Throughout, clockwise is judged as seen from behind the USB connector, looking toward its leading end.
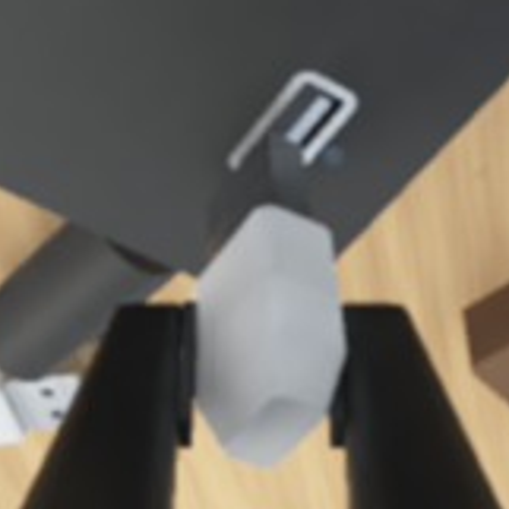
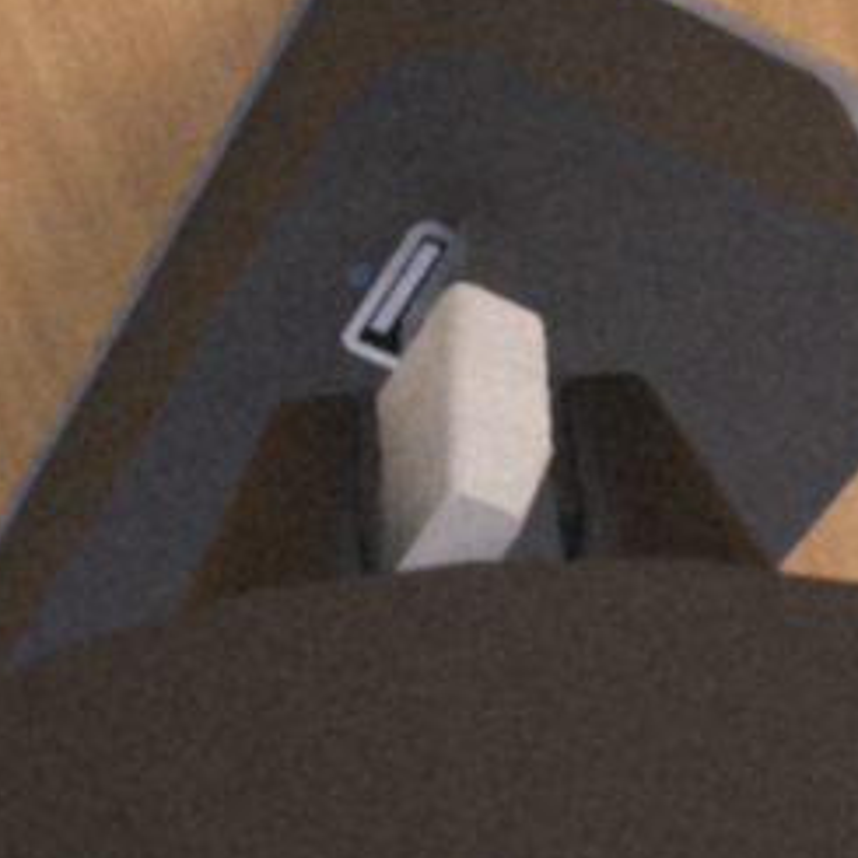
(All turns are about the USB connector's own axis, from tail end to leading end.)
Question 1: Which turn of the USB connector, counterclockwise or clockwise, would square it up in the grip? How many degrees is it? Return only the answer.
Counterclockwise, 32°
